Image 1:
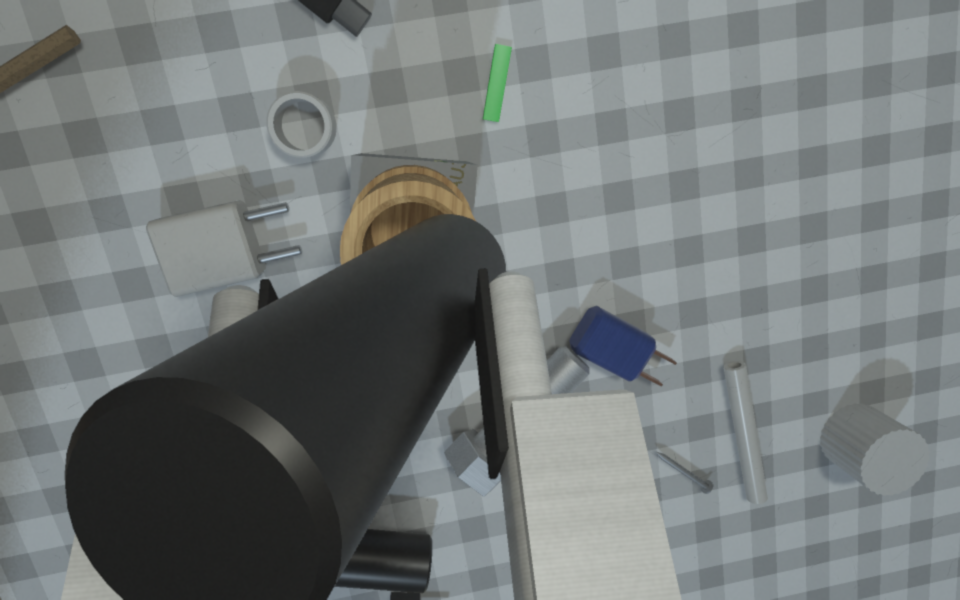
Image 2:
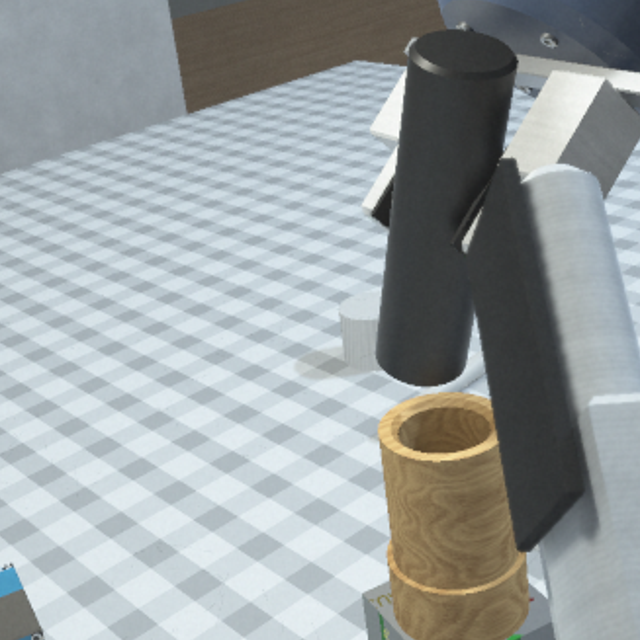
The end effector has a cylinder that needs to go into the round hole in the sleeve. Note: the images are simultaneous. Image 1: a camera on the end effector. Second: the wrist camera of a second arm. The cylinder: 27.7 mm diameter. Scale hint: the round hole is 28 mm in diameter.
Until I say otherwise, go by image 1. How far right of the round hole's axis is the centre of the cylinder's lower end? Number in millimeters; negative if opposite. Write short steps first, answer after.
Tip at (452, 268), round hole at (412, 253)
Gap along the axis ≈ 18.2 mm
Pushed straight in, it lands at (447, 255)
Its miss has a component of 35.3 px right
Scale that way ≈ 3.61 px/mm
Offset = 35.3 / 3.61 = 9.8 mm
So: 9.8
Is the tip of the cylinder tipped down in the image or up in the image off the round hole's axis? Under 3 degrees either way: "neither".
neither
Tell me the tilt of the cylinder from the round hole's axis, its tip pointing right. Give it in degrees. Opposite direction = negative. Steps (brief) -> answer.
Tip at (452, 268)
50 mm back along its center line: (385, 334)
If it were straight, that would be at (471, 328)
The difference has a component of 86.4 px left
At about 5.9 px/mm, that's 86.4 / 5.9 = 14.6 mm
Its tail end leans asin(14.6 / 50) = 17° that way, so its tip points right
So: 17
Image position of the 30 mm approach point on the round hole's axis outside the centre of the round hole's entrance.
(413, 277)
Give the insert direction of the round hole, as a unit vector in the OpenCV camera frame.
[-0.11, -0.26, 0.96]
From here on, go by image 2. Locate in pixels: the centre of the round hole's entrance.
(443, 424)
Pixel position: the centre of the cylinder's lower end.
(420, 359)
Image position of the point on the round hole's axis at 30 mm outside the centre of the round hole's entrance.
(434, 335)
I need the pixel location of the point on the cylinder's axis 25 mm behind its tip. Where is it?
(429, 293)
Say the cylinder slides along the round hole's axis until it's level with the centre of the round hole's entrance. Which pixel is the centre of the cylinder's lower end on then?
(425, 411)
